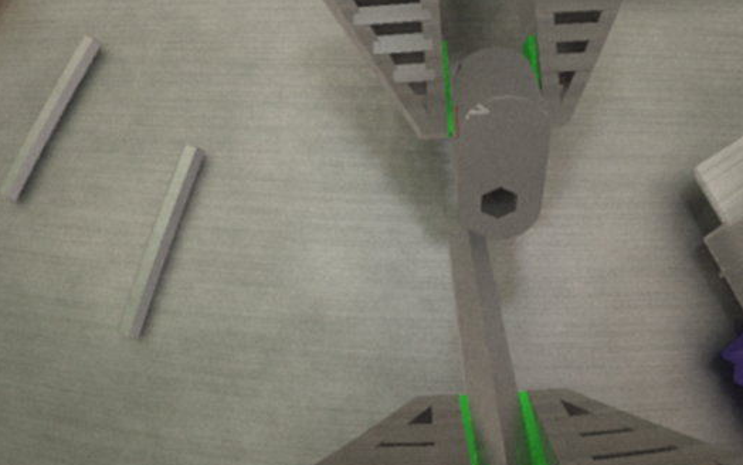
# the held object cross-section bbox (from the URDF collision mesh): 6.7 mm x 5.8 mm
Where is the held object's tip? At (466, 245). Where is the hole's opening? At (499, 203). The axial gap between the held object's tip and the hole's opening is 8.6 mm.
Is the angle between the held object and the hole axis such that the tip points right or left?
Left

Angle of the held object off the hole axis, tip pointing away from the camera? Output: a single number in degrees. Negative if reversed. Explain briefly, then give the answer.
If it were straight, the held object would be seen about 44° from end-on
It's seen about 31° from end-on
Its rear end leans 44 - 31 = 13° towards the camera, so its tip points away from the camera
Final answer: +13

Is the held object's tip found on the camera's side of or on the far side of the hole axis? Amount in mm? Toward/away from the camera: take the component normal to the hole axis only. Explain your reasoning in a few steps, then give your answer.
Tip at (466, 245), hole at (499, 203)
Gap along the axis ≈ 8.6 mm
Pushed straight in, it lands at (462, 209)
Its miss has a component of 1.5 px away from the camera
Scale that way ≈ 4.49 px/mm
Offset = 1.5 / 4.49 = 0.3 mm
Final answer: Far side, 0.3 mm

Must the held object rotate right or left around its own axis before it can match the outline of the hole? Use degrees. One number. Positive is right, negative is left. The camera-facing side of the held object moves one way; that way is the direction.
0
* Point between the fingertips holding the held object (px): (491, 417)
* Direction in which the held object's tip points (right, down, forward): [-0.03, -0.33, 0.94]
